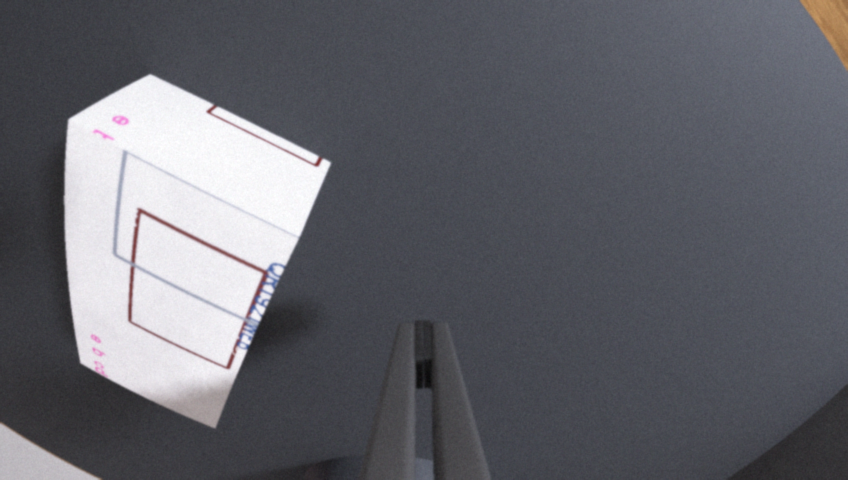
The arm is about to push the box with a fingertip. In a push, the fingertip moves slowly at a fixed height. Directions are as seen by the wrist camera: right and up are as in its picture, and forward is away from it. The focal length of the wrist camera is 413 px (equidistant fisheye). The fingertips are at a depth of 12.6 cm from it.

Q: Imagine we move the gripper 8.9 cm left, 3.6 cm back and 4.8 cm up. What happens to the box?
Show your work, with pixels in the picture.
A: The push goes from (422, 336) to (105, 174).
In the picture, it goes mostly left.
The center of mass is at (173, 281). Projected to the push's height, it's at (155, 309).
The push's line passes above the center of mass.
Pushing left, above the center of mass, turns it counterclockwise.
Answer: It slides, and turns counterclockwise by about 45° (seen from above).

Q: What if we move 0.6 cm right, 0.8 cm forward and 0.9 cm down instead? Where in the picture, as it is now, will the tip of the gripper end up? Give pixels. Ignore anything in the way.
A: (441, 356)

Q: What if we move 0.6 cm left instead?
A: (403, 336)

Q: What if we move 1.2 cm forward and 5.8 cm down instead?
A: (423, 474)

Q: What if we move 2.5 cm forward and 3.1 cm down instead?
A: (423, 399)
